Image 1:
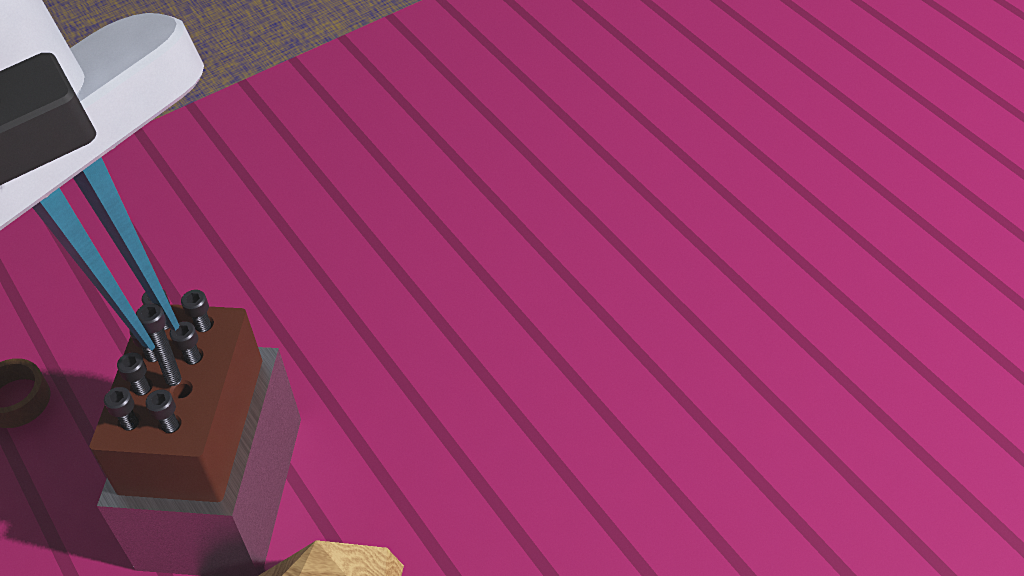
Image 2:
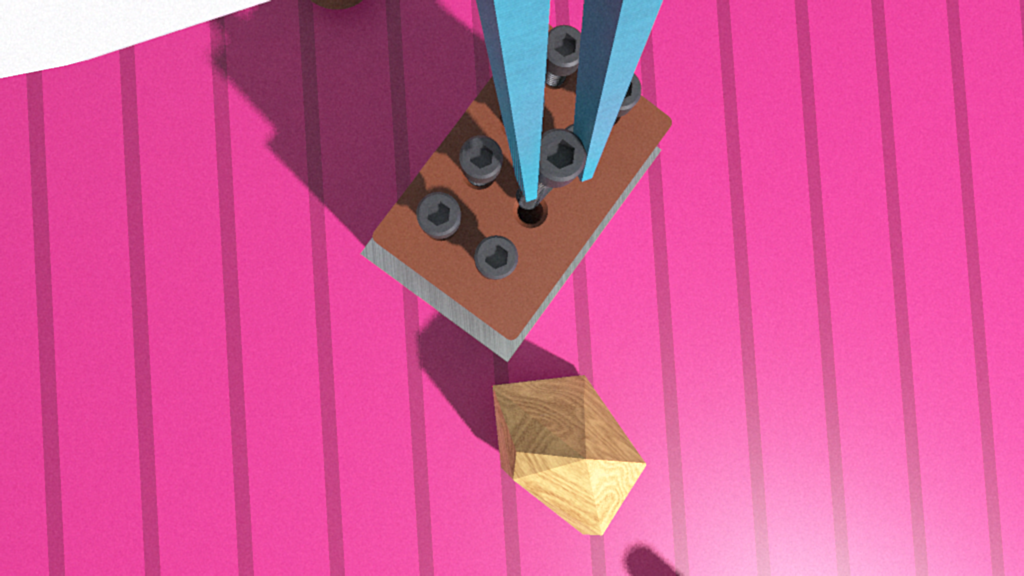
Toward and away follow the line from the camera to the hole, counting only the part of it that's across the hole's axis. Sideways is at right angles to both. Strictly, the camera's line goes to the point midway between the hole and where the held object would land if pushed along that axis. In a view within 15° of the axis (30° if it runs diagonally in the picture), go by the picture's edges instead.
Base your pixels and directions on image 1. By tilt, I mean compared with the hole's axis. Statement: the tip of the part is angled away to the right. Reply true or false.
false

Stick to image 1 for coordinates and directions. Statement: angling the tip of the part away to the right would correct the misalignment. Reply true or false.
true

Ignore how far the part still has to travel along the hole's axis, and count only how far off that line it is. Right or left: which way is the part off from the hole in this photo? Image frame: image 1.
It's off to the left.

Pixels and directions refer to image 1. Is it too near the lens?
No

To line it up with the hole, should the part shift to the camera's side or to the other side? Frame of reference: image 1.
the camera's side

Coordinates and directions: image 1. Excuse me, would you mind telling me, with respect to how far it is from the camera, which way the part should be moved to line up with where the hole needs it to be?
Nearer the camera
